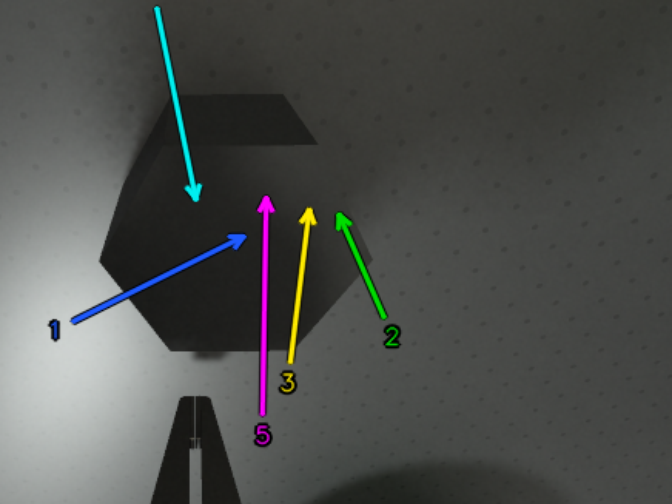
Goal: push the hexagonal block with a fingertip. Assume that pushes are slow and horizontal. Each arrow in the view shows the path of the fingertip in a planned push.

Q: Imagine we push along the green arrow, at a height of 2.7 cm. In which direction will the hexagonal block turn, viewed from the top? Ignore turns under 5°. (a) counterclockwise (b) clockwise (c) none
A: a
